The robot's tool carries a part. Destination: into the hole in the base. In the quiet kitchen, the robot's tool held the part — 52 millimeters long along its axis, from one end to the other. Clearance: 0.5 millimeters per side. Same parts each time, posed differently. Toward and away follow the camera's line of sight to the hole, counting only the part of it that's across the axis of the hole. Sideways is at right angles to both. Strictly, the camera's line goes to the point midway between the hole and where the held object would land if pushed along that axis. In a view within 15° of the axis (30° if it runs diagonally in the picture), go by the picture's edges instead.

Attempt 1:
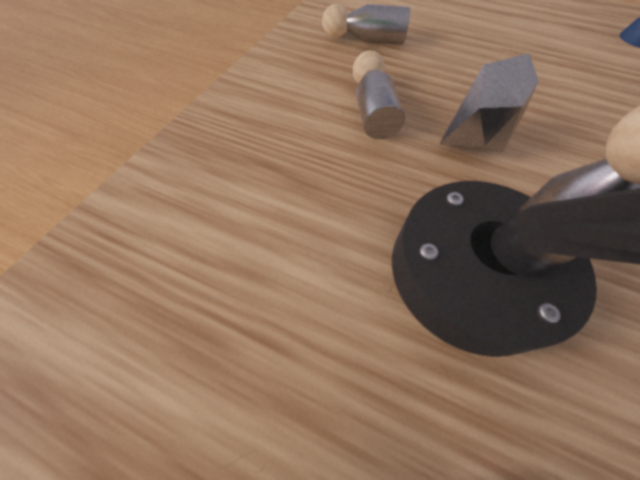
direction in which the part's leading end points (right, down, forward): [-0.04, 0.51, 0.86]

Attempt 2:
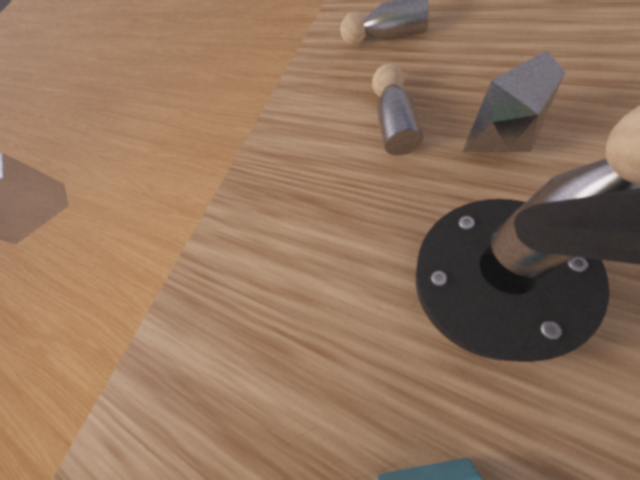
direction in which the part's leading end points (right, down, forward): [-0.04, 0.51, 0.86]

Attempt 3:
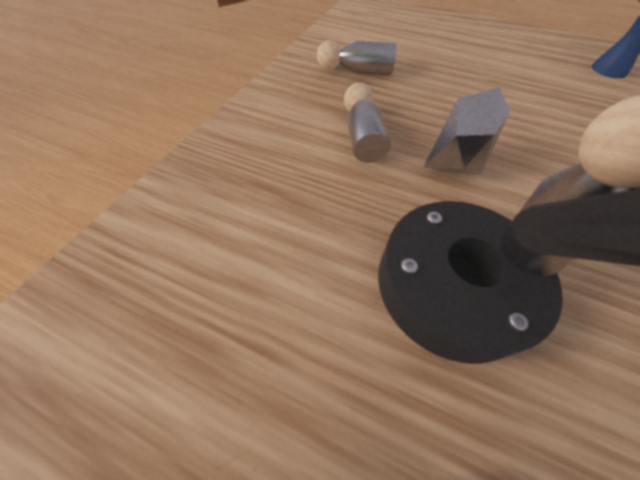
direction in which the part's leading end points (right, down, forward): [0.18, 0.48, 0.86]

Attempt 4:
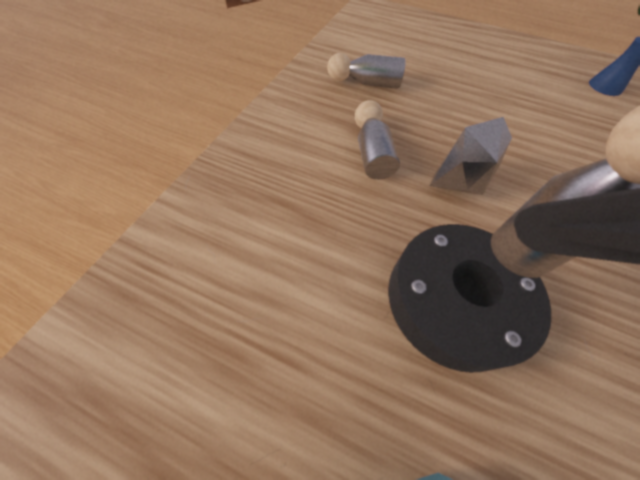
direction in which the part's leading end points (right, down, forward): [-0.04, 0.51, 0.86]

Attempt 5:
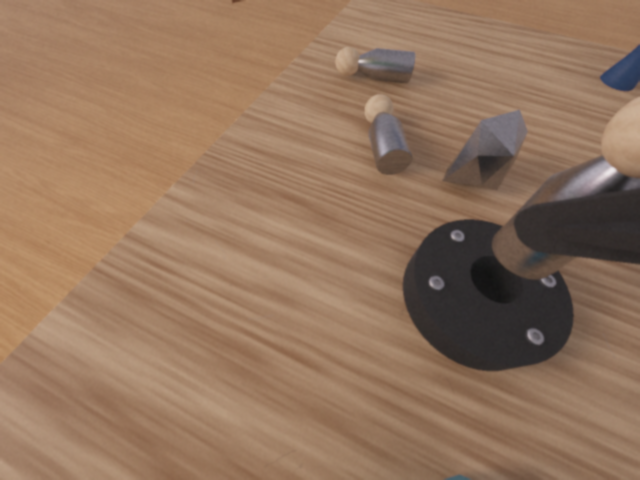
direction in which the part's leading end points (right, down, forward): [-0.03, 0.56, 0.83]

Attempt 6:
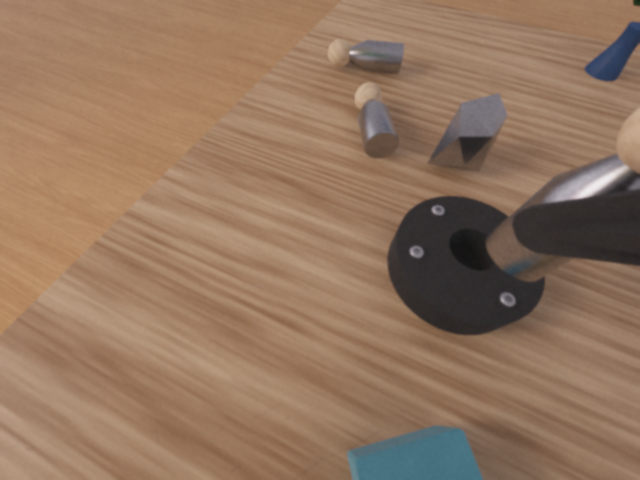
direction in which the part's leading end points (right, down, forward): [-0.20, 0.58, 0.79]

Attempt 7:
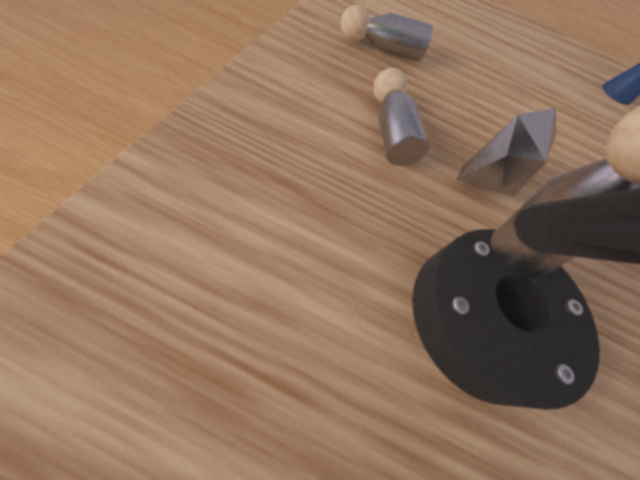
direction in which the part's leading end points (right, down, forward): [-0.04, 0.51, 0.86]

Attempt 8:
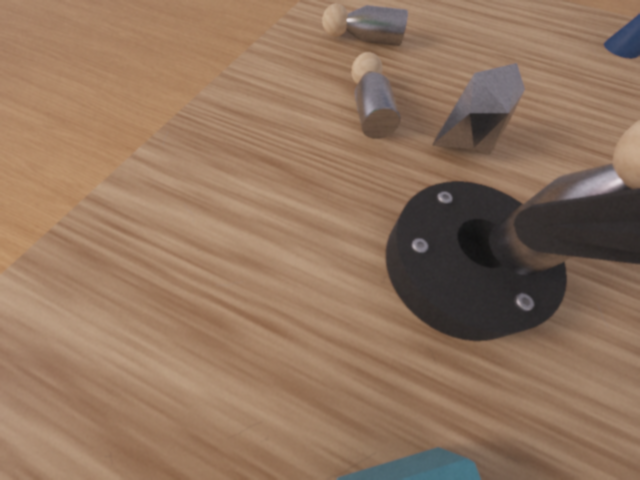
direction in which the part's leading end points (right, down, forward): [-0.06, 0.44, 0.90]
